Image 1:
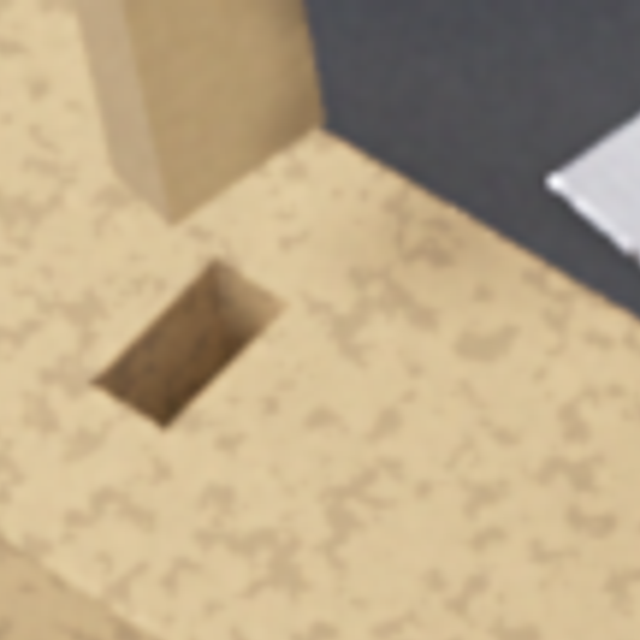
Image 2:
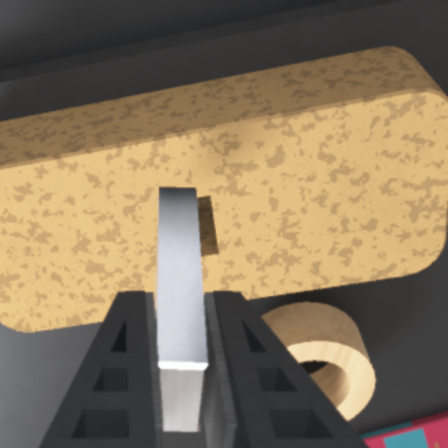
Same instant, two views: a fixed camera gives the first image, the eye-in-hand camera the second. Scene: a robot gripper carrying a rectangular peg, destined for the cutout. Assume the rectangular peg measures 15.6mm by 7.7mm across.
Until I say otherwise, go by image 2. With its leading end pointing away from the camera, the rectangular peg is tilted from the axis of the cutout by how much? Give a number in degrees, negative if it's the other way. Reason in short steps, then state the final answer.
Leading end at [175, 217]
50 mm back along its center line: [179, 386]
If it were straight, that would be at [188, 378]
The difference has a component of 6.6 px further from the camera
At about 4.53 px/mm, that's 6.6 / 4.53 = 1.5 mm
Its tail end leans asin(1.5 / 50) = 2° that way, so its leading end points nearer to the camera
=> -2

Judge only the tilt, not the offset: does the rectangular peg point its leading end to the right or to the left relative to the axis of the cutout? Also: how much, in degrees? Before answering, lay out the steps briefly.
Leading end at [175, 217]
50 mm back along its center line: [179, 386]
If it were straight, that would be at [188, 378]
The difference has a component of 10.7 px to the left
At about 6.24 px/mm, that's 10.7 / 6.24 = 1.7 mm
Its tail end leans asin(1.7 / 50) = 2° that way, so its leading end points to the right
=> 2° right

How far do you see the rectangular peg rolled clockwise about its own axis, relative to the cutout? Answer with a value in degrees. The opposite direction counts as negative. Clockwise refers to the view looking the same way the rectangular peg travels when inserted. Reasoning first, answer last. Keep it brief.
Across its leading end, its midline runs from [160, 217] to [190, 218]
Matched to the cutout, that would run from [160, 220] to [190, 215]
So it's rolled about 12° clockwise
=> 12

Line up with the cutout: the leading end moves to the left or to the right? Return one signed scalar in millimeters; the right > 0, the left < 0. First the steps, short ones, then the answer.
Leading end at [175, 217], cutout at [197, 228]
Gap along the axis ≈ 10.7 mm
Pushed straight in, it lands at [173, 193]
Its miss has a component of 20.2 px to the left
Scale that way ≈ 4.41 px/mm
Offset = 20.2 / 4.41 = 4.6 mm
=> 4.6

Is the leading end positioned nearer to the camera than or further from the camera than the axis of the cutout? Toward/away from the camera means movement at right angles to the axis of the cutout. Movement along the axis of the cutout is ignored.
Nearer

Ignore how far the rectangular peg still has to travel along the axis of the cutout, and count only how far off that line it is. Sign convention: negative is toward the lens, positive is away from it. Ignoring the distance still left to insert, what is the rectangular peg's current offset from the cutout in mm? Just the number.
-9.9

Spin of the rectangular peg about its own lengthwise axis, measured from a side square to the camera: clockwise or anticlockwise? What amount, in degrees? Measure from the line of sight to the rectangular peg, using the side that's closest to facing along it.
4° clockwise
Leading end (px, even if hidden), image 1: [219, 153]
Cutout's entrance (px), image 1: [190, 343]
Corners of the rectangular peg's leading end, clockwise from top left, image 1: [123, 178], [264, 81], [315, 127], [174, 225]
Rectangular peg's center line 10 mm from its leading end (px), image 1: [202, 68]
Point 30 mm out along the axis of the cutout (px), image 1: [151, 92]
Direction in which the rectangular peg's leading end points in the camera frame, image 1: [0.06, 0.46, 0.88]
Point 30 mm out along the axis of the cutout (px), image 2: [207, 307]
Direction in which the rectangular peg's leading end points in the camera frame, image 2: [0.05, -0.66, 0.75]
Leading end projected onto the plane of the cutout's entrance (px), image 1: [232, 240]
